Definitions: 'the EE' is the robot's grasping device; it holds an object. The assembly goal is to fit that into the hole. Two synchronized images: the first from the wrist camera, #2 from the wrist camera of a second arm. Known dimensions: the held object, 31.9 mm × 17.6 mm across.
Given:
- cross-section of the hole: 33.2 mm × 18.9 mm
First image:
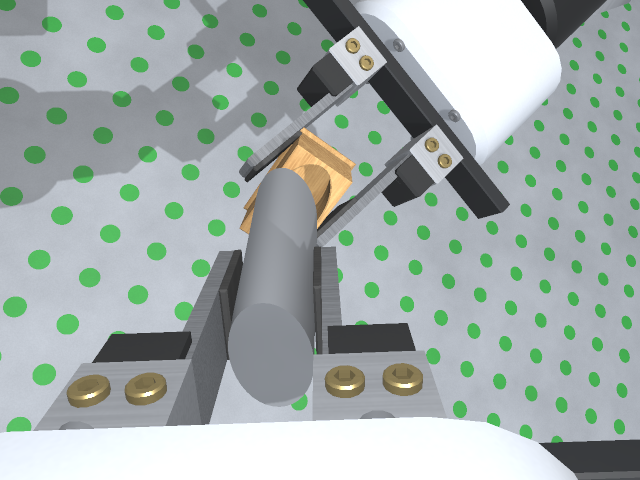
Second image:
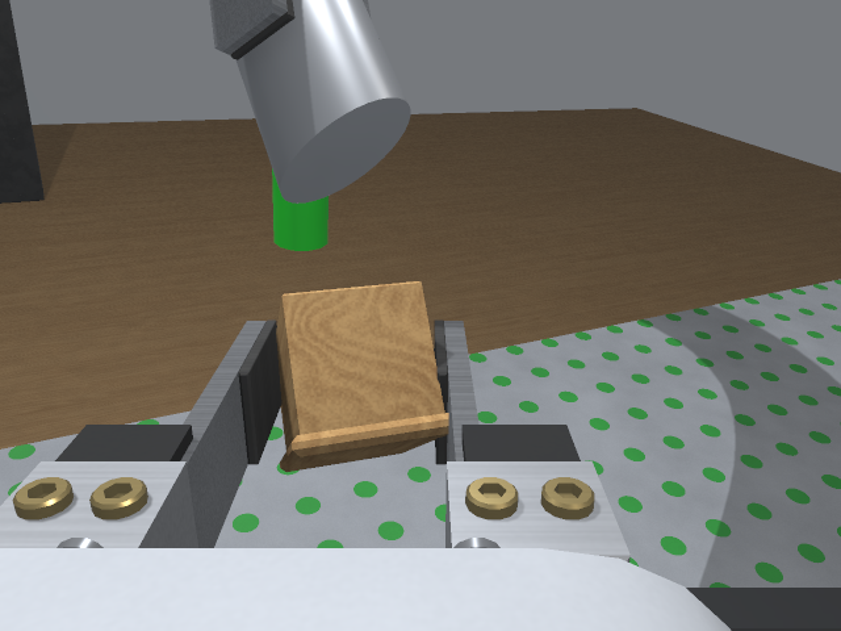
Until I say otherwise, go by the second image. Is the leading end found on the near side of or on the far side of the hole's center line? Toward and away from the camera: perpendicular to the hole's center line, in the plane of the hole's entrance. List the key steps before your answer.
The second image: leading end at [343, 154], hole at [339, 317]
The first image: leading end at [286, 216], hole at [294, 206]
Let g be the gap along the axis, d the offset away from the second image's camera, and s the offset to the right in the second image
s ≈ 5.4 mm
In the second image it looks 30.1 mm out along the axis: 0.97 g - 0.25 d + 0.01 s = 30.1
In the first image it looks 3.3 mm out along the axis: 0.34 g + 0.78 d - 0.53 s = 3.3
Solving: g = 29.7 mm, d = -5.0 mm
Final answer: near side
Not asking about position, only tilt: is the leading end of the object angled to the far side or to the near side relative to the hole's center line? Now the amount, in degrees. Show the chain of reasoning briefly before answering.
Leading end at [343, 154]
30 mm back along its center line: [298, 37]
If it were straight, that would be at [321, 16]
The difference has a component of 14.8 px to the far side
At about 3.25 px/mm, that's 14.8 / 3.25 = 4.6 mm
Its tail end leans asin(4.6 / 30) = 9° that way, so its leading end points to the near side
Final answer: near side, 9°
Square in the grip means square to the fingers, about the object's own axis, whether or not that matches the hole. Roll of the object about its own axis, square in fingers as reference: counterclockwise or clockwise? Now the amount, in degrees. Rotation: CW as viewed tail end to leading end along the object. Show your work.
Across its leading end, its midline runs from [291, 201] to [402, 100]
Square in the fingers, that would run from [292, 202] to [401, 100]
So it's rolled about 1° counterclockwise
Final answer: counterclockwise, 1°
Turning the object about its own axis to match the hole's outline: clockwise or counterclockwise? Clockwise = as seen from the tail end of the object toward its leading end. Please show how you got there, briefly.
Across its leading end, its midline runs from [291, 201] to [402, 100]
Matched to the hole, that would run from [337, 202] to [351, 94]
So it's rolled about 39° counterclockwise
Final answer: clockwise
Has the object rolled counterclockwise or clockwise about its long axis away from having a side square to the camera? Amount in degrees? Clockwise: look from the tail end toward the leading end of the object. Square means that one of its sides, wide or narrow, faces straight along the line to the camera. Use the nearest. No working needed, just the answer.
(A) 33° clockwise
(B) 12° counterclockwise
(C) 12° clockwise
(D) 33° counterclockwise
A
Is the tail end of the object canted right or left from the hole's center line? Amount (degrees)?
left, 10°
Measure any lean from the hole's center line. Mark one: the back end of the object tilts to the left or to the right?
left
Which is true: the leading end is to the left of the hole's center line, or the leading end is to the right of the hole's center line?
right
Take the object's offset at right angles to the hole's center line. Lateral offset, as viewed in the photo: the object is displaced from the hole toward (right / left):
Right
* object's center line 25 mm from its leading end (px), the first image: [280, 271]
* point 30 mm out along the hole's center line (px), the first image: [288, 240]
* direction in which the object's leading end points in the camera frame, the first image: [0.01, -0.59, 0.81]
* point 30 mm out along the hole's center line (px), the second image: [316, 169]
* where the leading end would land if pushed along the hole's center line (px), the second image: [367, 306]
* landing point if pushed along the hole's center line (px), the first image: [293, 186]
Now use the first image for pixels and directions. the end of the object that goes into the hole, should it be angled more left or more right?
right
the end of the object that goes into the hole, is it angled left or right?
left
